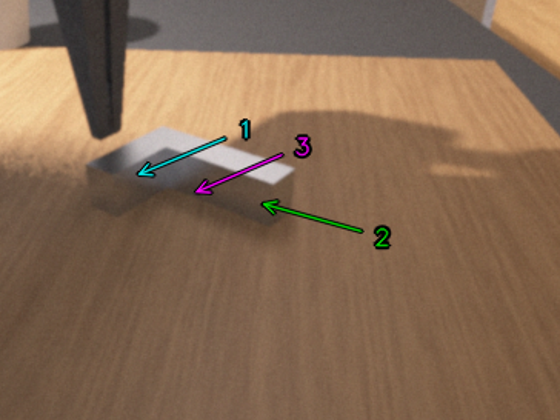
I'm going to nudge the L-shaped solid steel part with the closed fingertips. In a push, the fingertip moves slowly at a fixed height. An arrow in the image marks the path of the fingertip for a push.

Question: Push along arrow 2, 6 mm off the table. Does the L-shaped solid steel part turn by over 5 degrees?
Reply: No.
